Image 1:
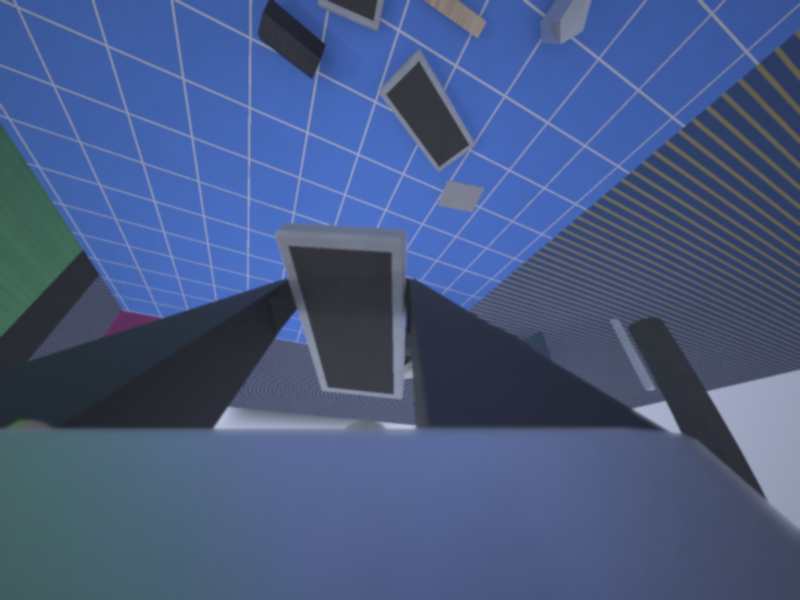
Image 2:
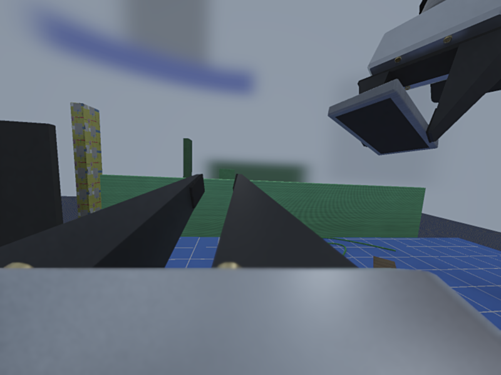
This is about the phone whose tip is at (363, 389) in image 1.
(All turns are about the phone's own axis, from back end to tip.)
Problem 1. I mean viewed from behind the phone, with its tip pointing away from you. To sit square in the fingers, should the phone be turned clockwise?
no
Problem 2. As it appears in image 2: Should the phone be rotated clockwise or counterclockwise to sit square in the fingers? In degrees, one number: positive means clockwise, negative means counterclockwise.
7
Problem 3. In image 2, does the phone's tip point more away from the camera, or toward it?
toward
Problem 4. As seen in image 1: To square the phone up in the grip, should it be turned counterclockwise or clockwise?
counterclockwise
